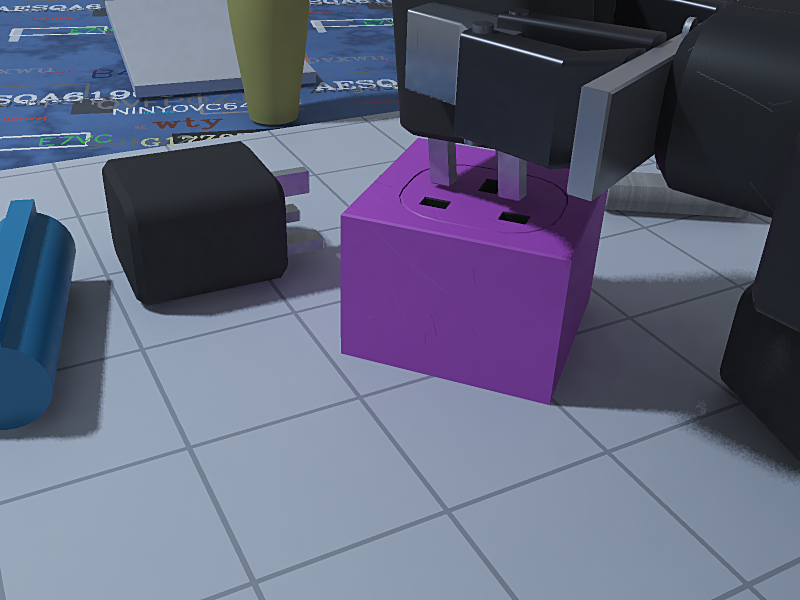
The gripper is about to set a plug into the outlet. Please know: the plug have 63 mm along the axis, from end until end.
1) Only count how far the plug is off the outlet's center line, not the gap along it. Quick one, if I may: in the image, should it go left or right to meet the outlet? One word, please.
left
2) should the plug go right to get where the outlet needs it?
no
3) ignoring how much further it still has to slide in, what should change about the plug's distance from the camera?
make it closer
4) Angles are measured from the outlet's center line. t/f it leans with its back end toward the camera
false
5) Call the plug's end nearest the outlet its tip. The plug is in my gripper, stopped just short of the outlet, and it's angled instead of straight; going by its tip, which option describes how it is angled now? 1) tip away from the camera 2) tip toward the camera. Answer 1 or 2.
2
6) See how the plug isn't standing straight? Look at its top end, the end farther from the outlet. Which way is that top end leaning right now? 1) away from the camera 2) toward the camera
1
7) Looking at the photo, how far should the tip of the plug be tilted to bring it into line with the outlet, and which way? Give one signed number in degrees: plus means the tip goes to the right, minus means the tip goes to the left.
-6°
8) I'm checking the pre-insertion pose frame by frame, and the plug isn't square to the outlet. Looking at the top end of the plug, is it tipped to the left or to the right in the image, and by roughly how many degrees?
To the left, about 6°
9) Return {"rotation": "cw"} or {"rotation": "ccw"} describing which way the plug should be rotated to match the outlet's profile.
{"rotation": "ccw"}
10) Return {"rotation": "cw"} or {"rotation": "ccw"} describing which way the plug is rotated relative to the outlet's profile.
{"rotation": "cw"}
